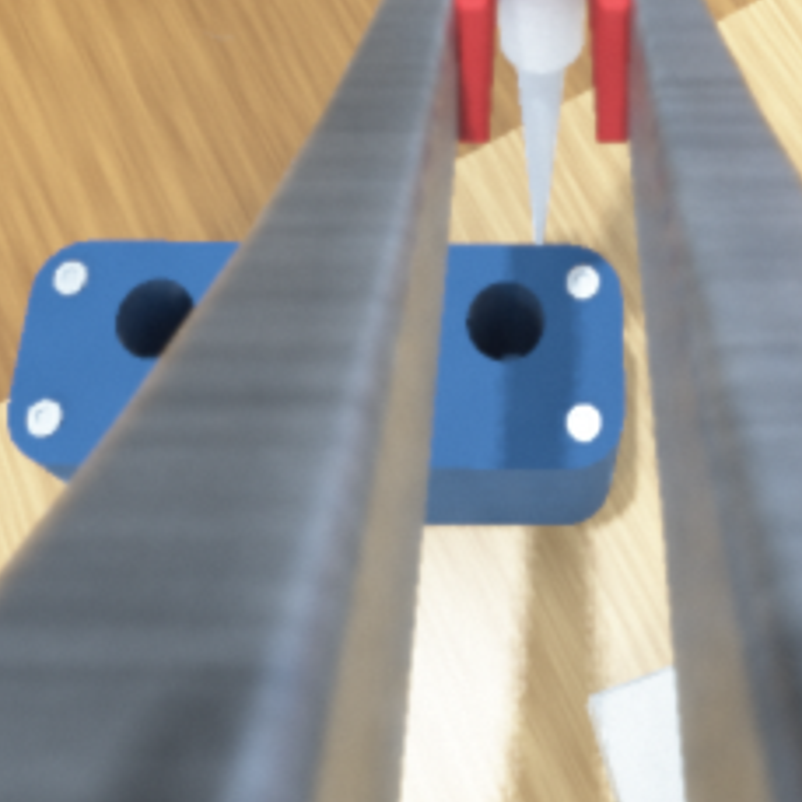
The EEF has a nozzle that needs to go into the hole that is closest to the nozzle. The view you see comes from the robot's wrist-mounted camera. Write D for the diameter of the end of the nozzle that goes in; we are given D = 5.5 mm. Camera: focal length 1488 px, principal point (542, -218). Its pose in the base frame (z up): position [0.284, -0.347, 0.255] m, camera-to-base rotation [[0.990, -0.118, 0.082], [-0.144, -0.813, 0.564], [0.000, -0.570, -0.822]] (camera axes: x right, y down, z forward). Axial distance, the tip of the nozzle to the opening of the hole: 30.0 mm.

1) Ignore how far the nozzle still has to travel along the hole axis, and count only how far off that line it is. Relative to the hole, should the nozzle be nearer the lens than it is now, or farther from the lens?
Nearer
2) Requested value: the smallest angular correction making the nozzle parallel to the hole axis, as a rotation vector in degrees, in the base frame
[11, -2, 0]
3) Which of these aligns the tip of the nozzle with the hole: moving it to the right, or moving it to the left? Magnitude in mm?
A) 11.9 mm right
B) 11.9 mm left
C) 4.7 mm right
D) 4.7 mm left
D
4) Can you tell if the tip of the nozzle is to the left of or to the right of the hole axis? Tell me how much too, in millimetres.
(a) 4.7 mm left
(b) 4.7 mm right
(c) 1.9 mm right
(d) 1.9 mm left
b
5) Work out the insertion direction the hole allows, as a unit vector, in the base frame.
[0.00, 0.00, -1.00]
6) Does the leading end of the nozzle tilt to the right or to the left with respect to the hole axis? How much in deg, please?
left, 1°
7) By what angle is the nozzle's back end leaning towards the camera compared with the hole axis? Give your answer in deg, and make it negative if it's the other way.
-11
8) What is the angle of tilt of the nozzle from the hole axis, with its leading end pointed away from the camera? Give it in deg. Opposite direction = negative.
-11
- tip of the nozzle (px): (539, 241)
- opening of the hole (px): (505, 321)
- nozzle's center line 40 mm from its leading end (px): (541, 45)
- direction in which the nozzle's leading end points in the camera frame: [-0.01, 0.71, 0.70]
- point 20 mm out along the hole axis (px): (502, 277)
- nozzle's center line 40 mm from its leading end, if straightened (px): (538, 112)
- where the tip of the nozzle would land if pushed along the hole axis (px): (539, 310)
